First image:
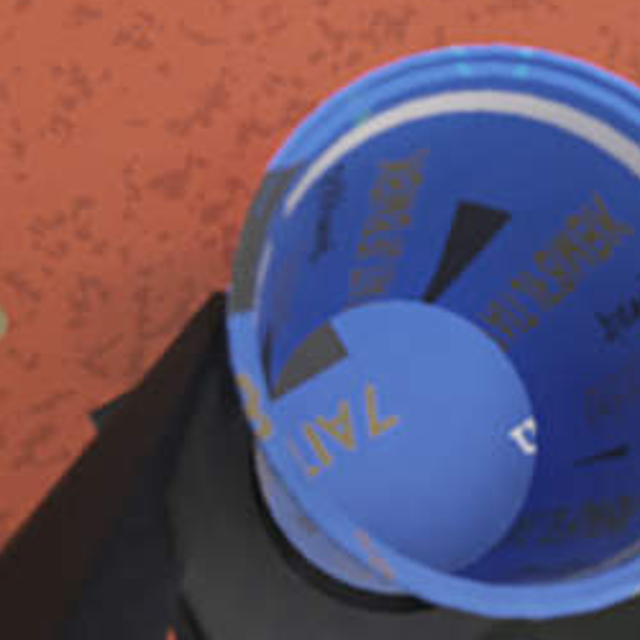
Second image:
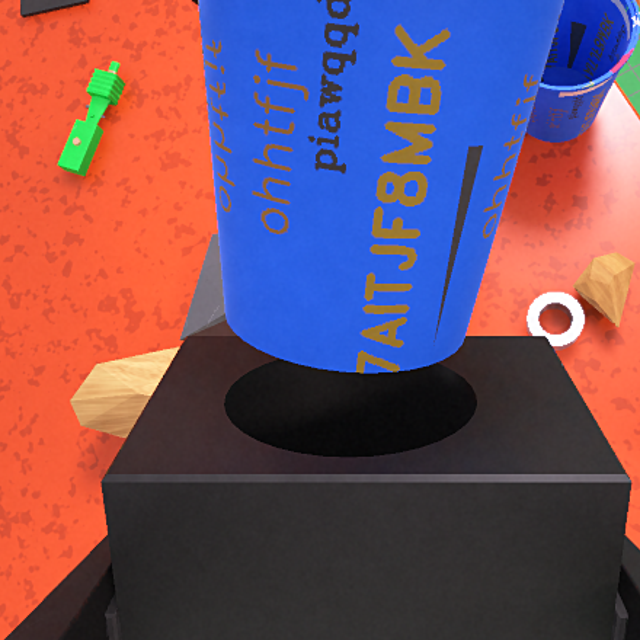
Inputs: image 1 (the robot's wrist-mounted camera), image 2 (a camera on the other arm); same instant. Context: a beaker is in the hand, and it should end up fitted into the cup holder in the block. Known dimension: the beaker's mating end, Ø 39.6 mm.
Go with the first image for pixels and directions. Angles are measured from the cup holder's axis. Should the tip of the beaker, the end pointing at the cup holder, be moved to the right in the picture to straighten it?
Yes
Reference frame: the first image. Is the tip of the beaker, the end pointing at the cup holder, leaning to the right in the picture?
No
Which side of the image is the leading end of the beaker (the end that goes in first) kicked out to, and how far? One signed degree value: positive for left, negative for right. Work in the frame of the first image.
7°
